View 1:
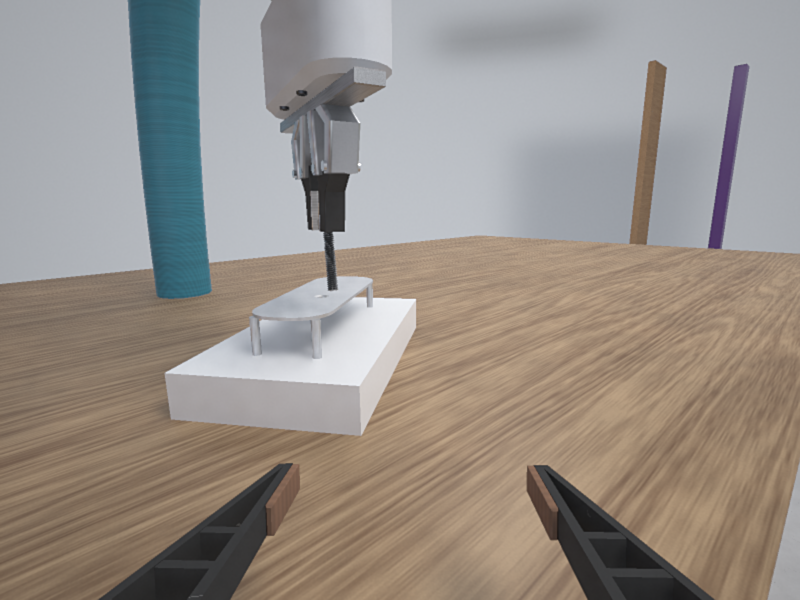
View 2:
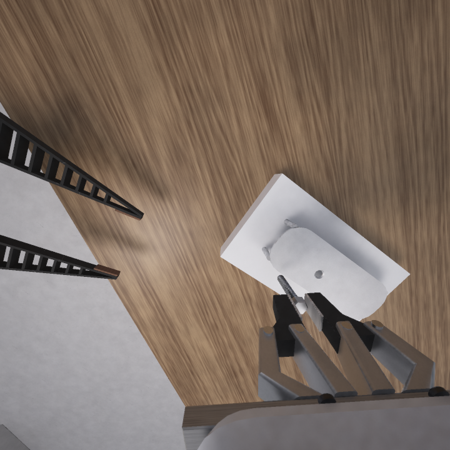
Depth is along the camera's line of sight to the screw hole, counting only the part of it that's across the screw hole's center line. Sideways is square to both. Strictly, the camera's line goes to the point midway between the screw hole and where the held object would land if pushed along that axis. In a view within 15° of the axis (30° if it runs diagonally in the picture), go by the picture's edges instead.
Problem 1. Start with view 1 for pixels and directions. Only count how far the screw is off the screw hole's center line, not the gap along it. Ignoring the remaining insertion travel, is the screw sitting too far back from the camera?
No.

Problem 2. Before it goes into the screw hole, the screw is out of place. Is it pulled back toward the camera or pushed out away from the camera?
Pulled back

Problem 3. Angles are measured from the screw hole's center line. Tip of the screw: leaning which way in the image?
Right

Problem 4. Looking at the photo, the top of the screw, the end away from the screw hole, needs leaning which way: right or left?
right

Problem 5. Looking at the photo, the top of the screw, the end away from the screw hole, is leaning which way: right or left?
left

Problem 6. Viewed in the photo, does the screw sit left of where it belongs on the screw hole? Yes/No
No

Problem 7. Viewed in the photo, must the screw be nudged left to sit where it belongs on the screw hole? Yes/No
Yes

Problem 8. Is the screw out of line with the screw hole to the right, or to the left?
right
